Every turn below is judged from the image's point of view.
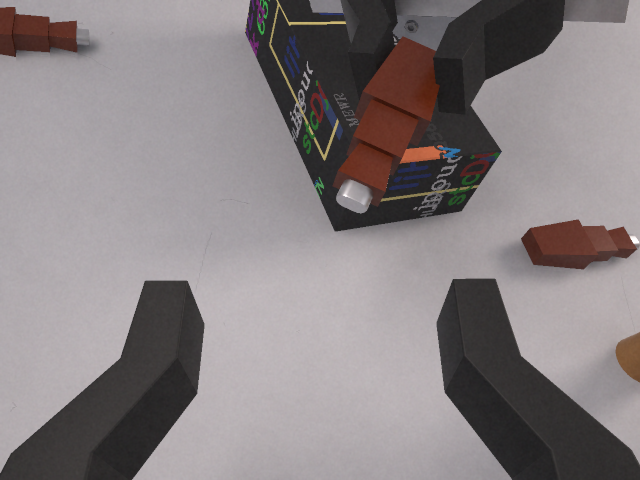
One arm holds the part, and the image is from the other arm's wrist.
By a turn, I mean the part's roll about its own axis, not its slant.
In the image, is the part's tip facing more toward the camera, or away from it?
toward
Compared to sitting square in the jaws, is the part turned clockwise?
yes
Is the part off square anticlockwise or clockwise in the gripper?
clockwise
